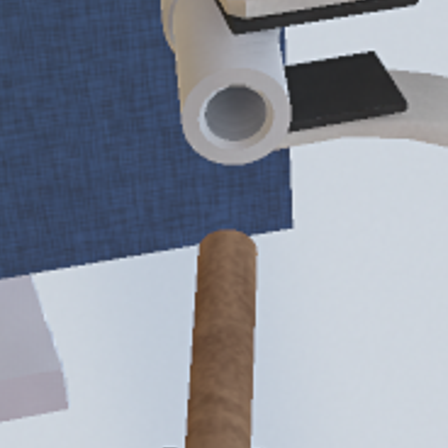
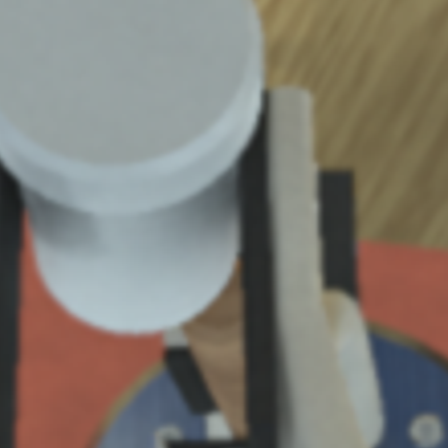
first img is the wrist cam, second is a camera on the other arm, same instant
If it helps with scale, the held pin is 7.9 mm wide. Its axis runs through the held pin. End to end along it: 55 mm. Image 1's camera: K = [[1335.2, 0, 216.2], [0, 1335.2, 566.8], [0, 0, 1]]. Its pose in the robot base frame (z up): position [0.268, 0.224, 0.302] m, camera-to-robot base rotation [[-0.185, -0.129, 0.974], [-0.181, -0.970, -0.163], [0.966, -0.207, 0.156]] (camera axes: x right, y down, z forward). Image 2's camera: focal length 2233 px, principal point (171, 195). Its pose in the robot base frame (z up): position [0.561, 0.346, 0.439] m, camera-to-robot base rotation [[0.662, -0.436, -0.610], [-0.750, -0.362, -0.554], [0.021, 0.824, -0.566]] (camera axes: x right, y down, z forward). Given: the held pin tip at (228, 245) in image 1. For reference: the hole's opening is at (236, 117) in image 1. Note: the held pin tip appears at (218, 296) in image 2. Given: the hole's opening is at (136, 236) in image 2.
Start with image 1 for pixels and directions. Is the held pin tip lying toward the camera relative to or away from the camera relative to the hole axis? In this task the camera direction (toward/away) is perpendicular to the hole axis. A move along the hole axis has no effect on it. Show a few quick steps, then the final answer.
Image 1: tip at (228, 245), hole at (236, 117)
Image 2: tip at (218, 296), hole at (136, 236)
Let g be the gap along the axis, d the offset away from image 1's camera, and s the offset to the right in image 1
s ≈ -3.3 mm
In image 1 it looks 15.9 mm out along the axis: 0.55 g + 0.83 d + 0.01 s = 15.9
In image 2 it looks 6.2 mm across the axis (right is positive): 0.98 d - 0.19 s = 6.2
Solving: g = 20.4 mm, d = 5.7 mm
Final answer: away
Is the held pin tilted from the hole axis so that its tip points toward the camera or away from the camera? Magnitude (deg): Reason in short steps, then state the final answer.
If it were straight, the held pin would be seen about 39° from end-on
It's seen about 44° from end-on
Its rear end leans 44 - 39 = 5° away from the camera, so its tip points toward the camera
Final answer: toward, 5°
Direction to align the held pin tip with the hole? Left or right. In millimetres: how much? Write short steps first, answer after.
Tip at (228, 245), hole at (236, 117)
Gap along the axis ≈ 20.2 mm
Pushed straight in, it lands at (217, 156)
Its miss has a component of 23.5 px left
Scale that way ≈ 7.11 px/mm
Offset = 23.5 / 7.11 = 3.3 mm
Final answer: right, 3.3 mm
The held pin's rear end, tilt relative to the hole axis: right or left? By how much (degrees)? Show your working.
Tip at (228, 245)
30 mm back along its center line: (219, 421)
If it were straight, that would be at (246, 405)
The difference has a component of 29.8 px left
At about 8.32 px/mm, that's 29.8 / 8.32 = 3.6 mm
Its rear end leans asin(3.6 / 30) = 7° that way, so its tip points right
Final answer: left, 7°
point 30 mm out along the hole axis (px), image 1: (255, 255)
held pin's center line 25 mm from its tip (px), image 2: (243, 361)
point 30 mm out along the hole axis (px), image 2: (150, 367)
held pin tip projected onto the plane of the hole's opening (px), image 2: (216, 201)
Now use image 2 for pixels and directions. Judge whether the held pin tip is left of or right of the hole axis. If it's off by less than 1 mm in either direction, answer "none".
right
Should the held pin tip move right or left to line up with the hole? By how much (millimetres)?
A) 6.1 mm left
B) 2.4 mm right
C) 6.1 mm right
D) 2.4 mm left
A
